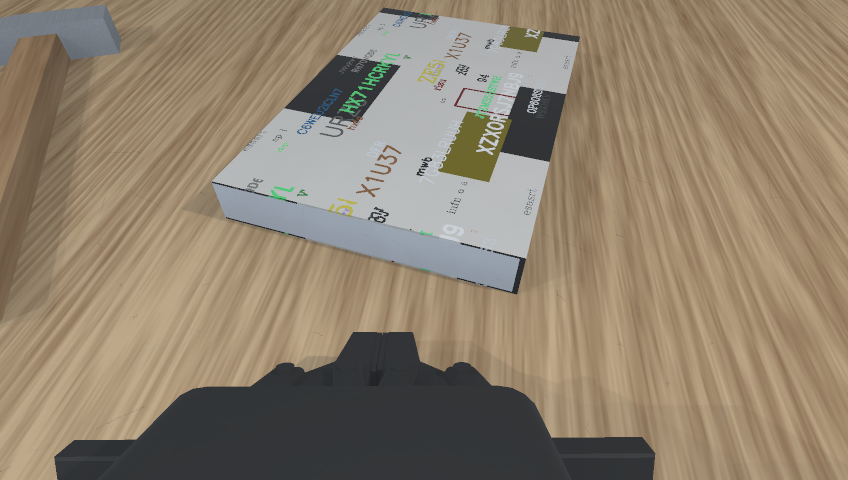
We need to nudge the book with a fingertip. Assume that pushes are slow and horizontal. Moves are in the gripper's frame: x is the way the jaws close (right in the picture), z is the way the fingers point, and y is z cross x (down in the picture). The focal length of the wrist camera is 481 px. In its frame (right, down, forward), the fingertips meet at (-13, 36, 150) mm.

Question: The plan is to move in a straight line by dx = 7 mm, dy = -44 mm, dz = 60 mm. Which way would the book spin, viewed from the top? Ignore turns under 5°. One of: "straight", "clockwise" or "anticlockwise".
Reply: straight

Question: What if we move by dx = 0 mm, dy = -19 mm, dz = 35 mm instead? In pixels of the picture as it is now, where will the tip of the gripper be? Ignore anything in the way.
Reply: (388, 269)

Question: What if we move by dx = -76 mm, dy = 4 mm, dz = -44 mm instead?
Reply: (25, 456)

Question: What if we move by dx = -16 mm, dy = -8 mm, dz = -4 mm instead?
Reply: (329, 337)

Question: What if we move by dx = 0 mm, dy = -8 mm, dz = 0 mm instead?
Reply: (382, 332)

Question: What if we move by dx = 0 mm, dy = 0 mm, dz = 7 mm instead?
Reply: (384, 346)

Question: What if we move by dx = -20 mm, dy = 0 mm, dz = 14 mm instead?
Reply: (325, 338)

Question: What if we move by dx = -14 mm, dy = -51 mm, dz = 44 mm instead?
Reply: (353, 182)
